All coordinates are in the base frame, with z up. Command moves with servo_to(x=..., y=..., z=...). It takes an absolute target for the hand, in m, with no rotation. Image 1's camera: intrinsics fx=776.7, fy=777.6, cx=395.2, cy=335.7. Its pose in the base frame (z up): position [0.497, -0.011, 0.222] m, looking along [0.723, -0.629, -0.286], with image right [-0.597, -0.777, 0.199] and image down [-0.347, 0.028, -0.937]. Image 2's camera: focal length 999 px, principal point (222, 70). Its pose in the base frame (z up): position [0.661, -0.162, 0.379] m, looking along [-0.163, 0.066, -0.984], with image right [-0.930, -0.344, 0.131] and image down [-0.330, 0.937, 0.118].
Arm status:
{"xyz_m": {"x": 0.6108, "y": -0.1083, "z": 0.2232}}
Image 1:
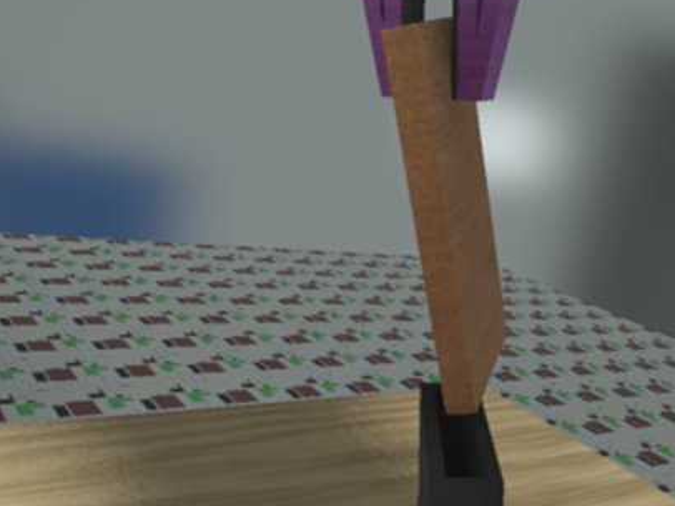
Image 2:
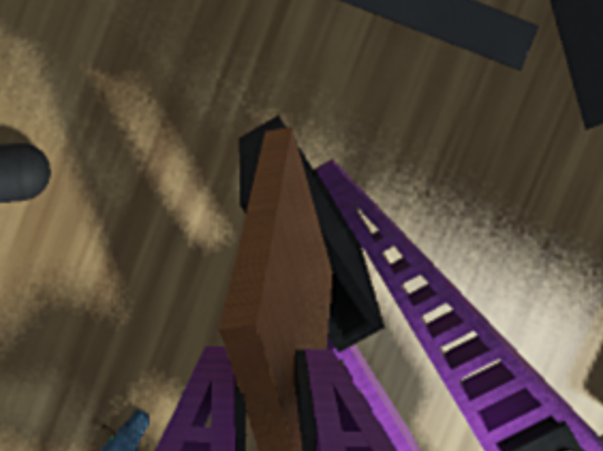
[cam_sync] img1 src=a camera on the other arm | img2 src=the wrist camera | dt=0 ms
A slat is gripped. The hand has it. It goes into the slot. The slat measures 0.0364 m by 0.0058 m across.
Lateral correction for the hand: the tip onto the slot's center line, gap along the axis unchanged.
servo_to(x=0.6010, y=-0.0936, z=0.2213)
